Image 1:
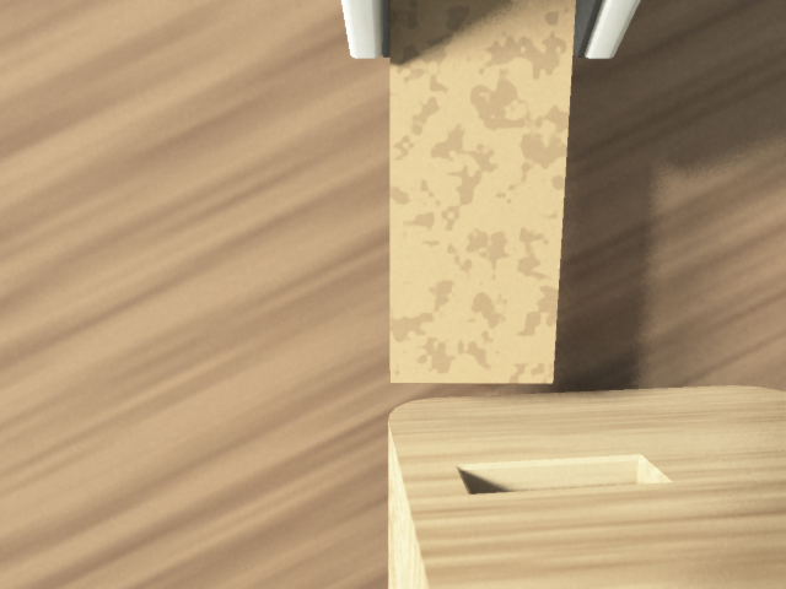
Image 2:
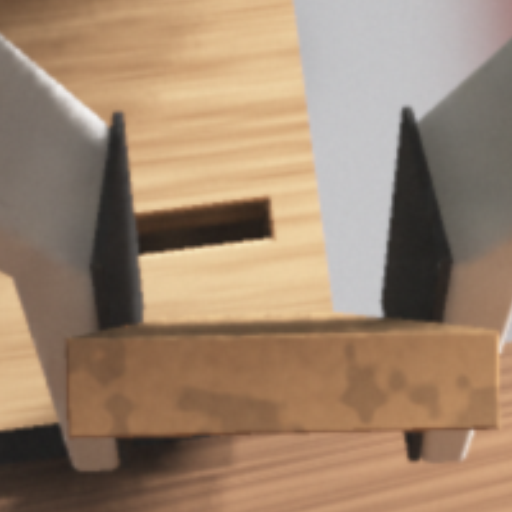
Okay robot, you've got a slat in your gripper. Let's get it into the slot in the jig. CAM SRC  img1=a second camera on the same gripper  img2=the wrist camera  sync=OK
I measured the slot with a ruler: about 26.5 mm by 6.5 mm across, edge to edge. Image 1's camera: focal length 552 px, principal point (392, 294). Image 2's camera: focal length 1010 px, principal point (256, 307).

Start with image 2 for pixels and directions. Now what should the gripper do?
Twist the slat 6° counterclockwise, as seen from its back end. Move the slat 10.8 mm left and 16.9 mm up in the image. Then guide it straight in.
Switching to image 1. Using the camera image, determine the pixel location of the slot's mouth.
(560, 473)
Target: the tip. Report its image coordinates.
(468, 377)
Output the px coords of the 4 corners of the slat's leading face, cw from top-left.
(390, 371), (542, 371), (552, 384), (390, 384)
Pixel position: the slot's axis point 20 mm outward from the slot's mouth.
(569, 332)
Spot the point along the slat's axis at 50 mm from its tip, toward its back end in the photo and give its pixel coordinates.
(478, 55)
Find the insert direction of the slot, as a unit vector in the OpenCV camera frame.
[0.00, 0.98, 0.19]
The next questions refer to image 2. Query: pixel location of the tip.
(256, 332)
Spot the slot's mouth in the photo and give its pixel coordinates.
(190, 229)
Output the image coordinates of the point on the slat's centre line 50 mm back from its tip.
(263, 347)
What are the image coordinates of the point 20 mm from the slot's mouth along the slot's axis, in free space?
(183, 219)
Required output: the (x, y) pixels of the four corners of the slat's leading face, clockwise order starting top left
(173, 315), (337, 312), (338, 350), (174, 353)
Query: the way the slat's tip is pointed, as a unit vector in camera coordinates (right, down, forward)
[-0.02, -0.01, 1.00]
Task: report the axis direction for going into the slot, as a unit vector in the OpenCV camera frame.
[-0.02, -0.01, 1.00]
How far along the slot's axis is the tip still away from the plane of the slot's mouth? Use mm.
7.6 mm
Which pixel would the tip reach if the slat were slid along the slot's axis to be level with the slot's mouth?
(255, 331)
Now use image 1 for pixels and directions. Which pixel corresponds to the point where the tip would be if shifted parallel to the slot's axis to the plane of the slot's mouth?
(467, 420)
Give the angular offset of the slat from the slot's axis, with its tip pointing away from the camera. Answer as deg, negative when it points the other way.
0
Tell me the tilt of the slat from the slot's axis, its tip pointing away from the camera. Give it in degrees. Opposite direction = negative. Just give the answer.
0
